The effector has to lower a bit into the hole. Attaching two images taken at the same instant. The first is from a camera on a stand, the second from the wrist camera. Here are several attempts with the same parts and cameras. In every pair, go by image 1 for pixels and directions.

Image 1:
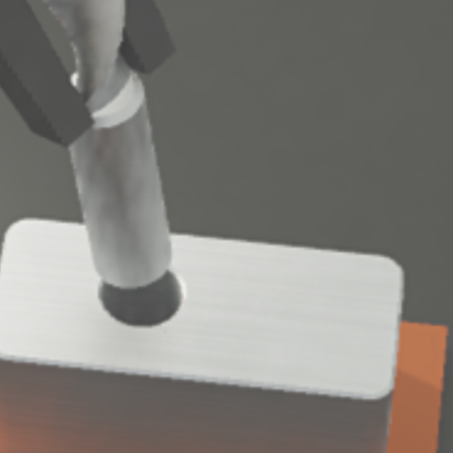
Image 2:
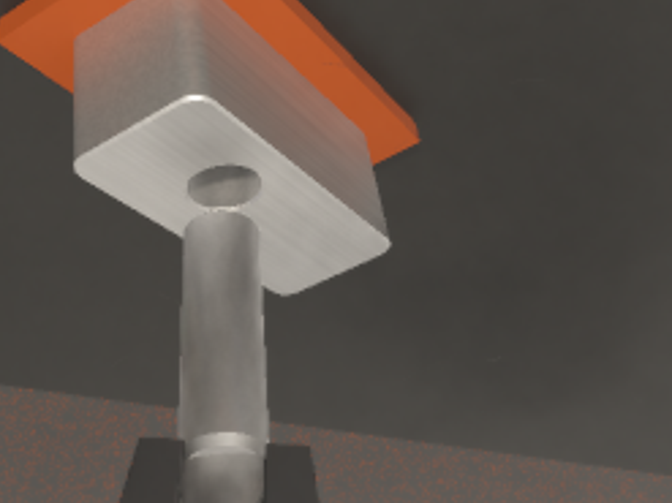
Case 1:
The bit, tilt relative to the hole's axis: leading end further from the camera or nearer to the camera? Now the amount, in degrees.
Nearer, 1°

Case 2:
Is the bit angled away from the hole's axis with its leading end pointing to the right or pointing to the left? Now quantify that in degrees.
Right, 8°

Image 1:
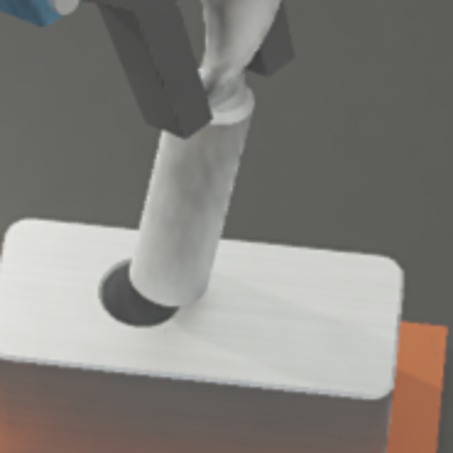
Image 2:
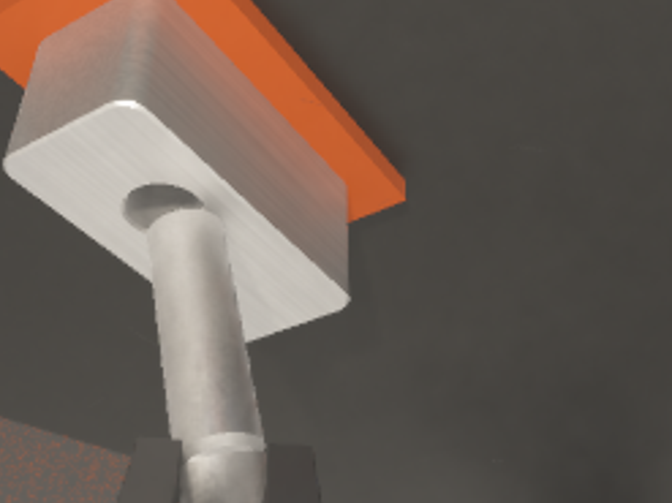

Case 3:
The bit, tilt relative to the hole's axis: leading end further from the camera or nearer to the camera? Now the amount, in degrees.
Nearer, 9°

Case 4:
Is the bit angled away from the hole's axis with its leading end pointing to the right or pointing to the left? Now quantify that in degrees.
Left, 8°
